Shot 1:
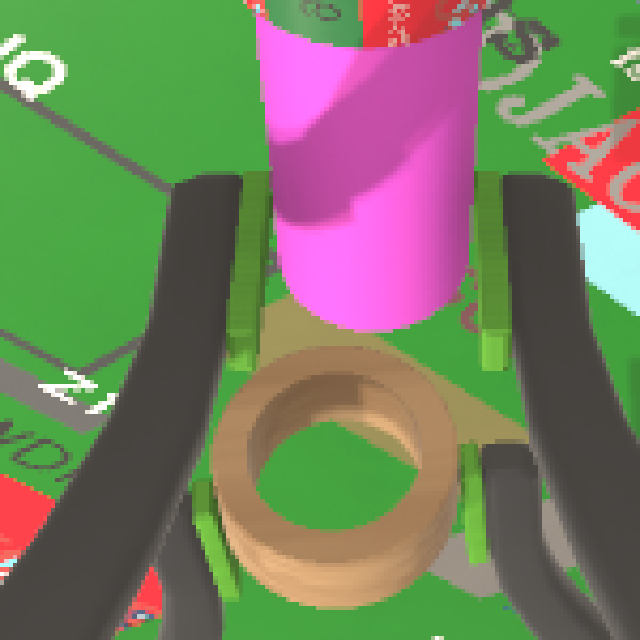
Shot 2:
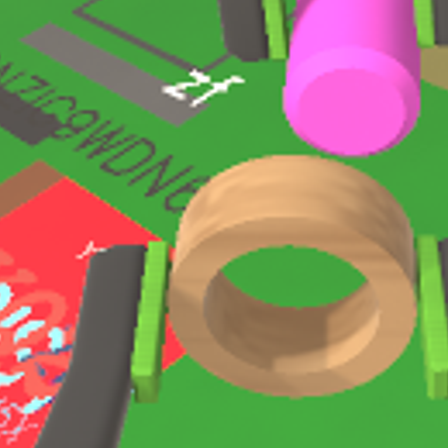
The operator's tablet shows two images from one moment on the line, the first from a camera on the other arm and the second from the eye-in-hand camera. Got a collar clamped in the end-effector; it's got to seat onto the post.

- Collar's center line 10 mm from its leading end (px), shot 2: (291, 310)
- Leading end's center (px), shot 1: (334, 449)
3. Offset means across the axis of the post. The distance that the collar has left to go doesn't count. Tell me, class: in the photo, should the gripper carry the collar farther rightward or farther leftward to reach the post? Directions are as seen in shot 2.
It should carry it farther rightward.
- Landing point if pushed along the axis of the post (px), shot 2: (312, 91)
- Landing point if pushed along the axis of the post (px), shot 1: (324, 295)
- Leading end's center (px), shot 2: (295, 246)
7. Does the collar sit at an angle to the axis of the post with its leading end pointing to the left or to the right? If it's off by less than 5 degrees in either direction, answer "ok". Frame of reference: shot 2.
ok
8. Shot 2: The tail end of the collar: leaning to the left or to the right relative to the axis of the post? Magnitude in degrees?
Right, 1 degree
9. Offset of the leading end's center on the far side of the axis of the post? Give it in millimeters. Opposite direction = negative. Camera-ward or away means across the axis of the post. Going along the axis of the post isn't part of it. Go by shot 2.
-2.9
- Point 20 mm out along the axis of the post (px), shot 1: (376, 371)
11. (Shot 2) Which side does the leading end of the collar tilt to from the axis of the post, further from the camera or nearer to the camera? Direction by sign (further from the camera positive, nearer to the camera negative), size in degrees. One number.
1
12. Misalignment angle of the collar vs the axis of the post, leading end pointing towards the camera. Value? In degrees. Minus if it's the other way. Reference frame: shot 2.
-1
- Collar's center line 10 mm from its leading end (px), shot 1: (339, 493)
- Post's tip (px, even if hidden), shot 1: (374, 260)
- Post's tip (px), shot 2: (351, 112)
